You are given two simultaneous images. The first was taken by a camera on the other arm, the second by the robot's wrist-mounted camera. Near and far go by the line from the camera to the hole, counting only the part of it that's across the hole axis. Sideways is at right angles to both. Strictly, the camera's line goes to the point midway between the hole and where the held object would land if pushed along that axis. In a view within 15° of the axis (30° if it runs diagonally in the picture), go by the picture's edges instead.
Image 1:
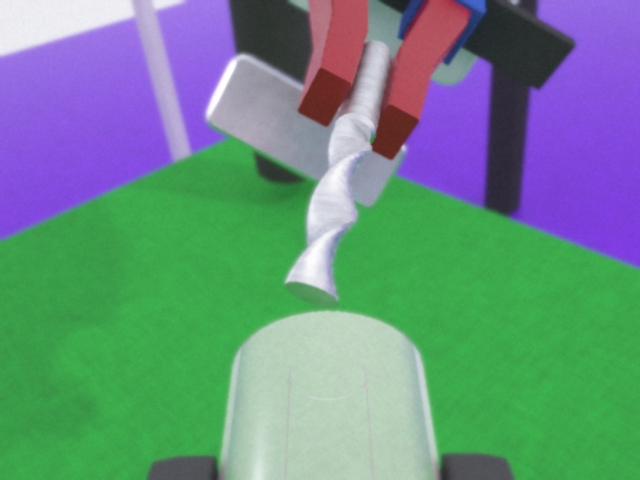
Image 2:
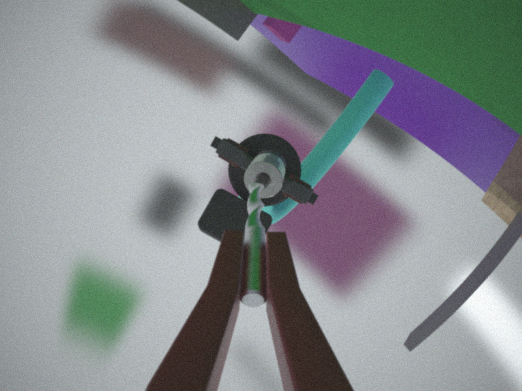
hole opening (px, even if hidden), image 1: [327, 373]
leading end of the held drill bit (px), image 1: [311, 294]
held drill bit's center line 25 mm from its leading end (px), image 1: [340, 185]
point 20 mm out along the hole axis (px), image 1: [325, 257]
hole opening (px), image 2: [263, 180]
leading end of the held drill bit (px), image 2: [256, 185]
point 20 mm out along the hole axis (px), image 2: [256, 193]
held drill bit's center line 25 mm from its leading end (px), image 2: [255, 210]
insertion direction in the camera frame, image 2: [0.16, -0.37, 0.91]
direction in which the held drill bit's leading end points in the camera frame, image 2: [0.01, -0.46, 0.89]
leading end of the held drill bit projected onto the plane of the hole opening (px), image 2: [260, 177]
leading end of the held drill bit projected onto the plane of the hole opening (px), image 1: [310, 376]
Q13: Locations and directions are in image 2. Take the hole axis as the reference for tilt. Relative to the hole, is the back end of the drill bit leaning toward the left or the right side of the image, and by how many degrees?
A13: Toward the right side, 10 degrees
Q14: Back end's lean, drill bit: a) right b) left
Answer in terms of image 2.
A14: a
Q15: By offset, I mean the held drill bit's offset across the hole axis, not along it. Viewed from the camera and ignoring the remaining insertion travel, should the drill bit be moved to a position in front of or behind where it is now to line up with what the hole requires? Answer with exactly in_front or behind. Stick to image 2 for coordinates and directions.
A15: behind
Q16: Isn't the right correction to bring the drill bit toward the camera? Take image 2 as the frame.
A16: No
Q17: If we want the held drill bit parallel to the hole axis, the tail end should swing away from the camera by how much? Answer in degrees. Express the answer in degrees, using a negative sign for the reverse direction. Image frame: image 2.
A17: -1
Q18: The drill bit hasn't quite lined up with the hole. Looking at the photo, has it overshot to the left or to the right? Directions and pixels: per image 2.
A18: It has overshot to the left.
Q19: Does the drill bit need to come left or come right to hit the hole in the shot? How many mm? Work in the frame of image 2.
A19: Right, 1.9 mm
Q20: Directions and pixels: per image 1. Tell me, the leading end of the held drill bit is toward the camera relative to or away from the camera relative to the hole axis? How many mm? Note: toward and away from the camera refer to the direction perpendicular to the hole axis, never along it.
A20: 0.6 mm away
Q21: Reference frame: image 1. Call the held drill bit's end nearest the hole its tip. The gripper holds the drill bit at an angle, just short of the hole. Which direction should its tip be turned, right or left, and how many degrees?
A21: Right, 10 degrees
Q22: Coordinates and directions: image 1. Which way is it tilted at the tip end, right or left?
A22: left
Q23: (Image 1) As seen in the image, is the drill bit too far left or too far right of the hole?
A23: Too far left
